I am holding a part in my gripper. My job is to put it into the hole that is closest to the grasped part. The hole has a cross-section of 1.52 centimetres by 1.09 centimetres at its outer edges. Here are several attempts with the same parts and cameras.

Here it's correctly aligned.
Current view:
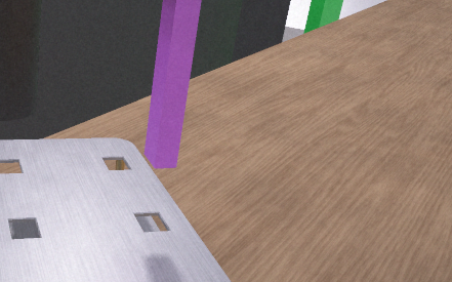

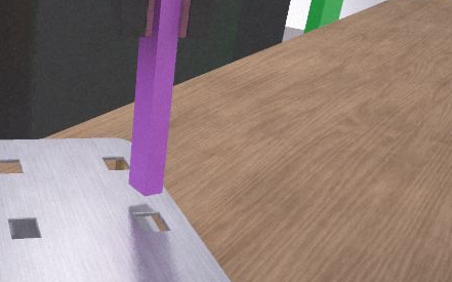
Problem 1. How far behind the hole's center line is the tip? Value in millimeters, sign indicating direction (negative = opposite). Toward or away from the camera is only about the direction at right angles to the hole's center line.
+15
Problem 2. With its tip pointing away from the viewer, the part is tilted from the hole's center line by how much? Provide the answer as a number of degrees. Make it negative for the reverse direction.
-2
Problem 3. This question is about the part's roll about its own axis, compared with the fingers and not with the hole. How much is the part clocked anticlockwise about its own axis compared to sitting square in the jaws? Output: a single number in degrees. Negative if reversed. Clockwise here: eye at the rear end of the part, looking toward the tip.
+14
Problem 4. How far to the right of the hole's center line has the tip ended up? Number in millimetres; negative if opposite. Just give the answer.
-5
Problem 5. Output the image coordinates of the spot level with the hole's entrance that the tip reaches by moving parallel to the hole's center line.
(143, 203)

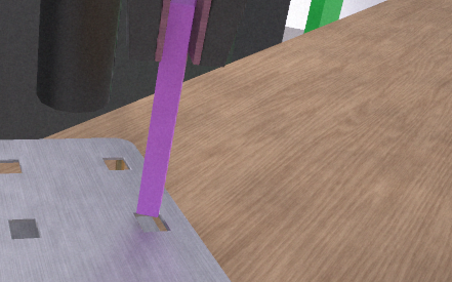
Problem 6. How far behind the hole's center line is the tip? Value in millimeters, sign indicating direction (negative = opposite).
+5
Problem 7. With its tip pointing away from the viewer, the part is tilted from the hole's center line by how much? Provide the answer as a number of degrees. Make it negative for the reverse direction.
+5
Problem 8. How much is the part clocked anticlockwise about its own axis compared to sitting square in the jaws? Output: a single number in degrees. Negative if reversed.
-13
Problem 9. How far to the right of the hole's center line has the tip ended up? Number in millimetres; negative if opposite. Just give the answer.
-2
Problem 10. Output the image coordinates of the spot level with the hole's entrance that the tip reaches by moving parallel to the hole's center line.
(148, 215)

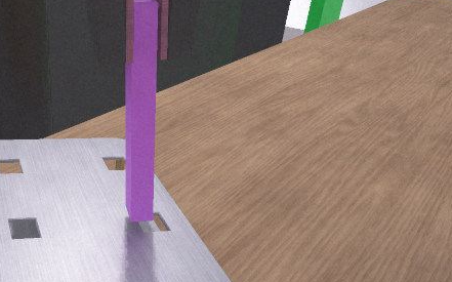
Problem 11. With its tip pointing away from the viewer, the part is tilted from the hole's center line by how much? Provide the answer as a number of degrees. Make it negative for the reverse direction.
+2
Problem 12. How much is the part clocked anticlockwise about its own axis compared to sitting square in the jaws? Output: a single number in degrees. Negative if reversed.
-4
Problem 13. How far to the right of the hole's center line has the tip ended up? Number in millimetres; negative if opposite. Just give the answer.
-6
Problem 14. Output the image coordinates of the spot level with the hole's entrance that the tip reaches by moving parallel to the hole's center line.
(138, 220)

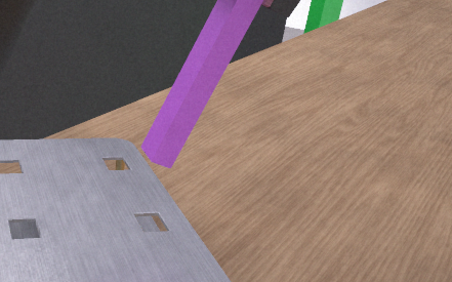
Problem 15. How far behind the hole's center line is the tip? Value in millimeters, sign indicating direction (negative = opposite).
-4
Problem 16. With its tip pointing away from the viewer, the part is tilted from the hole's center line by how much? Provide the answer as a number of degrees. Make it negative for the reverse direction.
-8
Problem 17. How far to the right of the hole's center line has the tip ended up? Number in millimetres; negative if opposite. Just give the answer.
-2
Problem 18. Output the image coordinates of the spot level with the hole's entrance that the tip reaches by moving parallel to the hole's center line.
(146, 225)

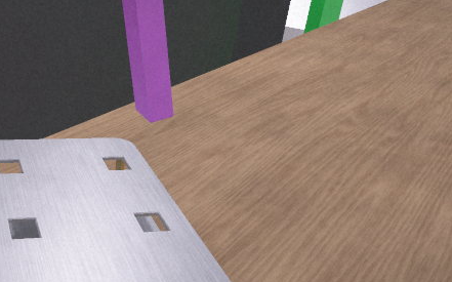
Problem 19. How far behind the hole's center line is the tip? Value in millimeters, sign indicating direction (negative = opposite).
-14
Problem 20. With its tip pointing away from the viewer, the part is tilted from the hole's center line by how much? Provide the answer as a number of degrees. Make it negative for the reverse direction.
+5
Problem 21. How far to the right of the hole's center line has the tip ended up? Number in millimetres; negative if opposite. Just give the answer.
-4
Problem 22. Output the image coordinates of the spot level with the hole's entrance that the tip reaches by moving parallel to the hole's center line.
(138, 237)

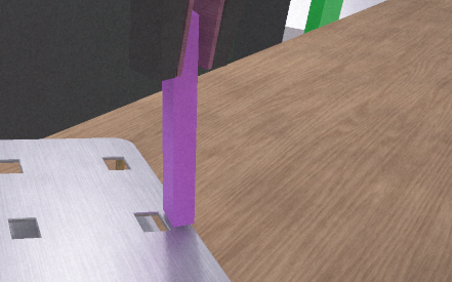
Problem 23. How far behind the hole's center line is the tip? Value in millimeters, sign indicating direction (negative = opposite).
+5
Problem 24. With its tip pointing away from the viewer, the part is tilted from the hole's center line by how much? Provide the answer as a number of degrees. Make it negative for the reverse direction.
+6
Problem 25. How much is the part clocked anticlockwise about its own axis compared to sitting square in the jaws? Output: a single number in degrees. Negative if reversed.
-28
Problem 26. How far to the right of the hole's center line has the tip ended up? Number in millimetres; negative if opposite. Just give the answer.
+11
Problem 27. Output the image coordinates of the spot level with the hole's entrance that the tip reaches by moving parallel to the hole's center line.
(178, 219)

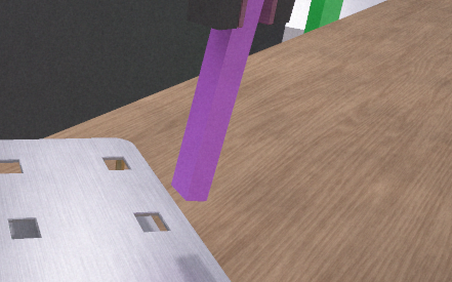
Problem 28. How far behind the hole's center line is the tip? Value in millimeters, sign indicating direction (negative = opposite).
-7
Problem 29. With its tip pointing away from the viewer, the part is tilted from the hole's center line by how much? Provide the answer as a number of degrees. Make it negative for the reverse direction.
-3
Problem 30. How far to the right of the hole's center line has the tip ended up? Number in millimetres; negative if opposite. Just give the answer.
+13
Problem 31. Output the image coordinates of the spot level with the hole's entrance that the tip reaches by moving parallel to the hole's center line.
(181, 234)
